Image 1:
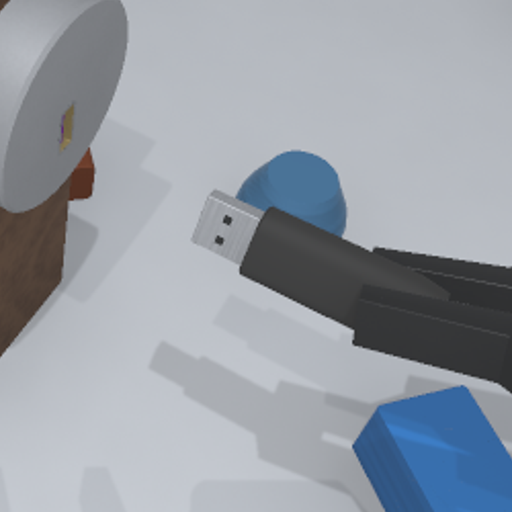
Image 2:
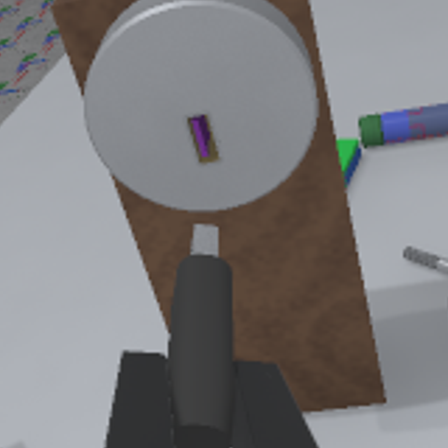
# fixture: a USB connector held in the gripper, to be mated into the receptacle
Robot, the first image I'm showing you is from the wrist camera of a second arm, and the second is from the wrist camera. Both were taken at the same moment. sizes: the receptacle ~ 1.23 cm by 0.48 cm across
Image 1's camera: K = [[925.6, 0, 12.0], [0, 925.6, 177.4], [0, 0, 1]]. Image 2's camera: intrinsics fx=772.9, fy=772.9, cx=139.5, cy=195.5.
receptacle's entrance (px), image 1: [66, 128]
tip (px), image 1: [202, 215]
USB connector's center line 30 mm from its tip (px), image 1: [335, 278]
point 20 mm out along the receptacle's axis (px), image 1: [144, 167]
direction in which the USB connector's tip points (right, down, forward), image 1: [-0.84, -0.42, 0.35]
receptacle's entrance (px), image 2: [203, 139]
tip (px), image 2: [202, 249]
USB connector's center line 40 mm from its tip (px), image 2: [197, 405]
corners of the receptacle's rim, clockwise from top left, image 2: [186, 118], [207, 113], [220, 160], [200, 164]
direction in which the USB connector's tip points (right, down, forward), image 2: [0.09, -0.52, 0.85]
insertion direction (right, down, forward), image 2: [0.12, -0.53, 0.84]
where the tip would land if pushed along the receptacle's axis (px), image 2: [209, 160]
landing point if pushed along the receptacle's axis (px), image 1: [65, 145]
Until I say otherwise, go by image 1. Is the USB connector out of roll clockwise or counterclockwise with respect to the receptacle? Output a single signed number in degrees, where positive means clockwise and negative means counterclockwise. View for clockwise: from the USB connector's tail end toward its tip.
22.5
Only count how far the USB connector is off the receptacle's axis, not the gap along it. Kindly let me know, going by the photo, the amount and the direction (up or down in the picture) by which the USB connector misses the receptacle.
Down, 3.6 mm
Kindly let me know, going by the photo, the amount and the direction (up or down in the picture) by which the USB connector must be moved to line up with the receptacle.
Up, 3.6 mm
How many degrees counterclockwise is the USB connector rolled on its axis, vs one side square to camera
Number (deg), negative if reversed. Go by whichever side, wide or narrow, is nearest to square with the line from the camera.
28.1
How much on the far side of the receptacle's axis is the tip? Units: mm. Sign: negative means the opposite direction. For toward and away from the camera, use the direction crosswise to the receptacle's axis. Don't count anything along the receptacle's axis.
4.4
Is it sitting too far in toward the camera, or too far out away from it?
Too far out away from it
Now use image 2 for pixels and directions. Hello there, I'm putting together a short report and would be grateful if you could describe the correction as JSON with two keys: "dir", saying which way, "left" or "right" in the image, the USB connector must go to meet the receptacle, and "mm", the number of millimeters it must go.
{"dir": "left", "mm": 1.8}
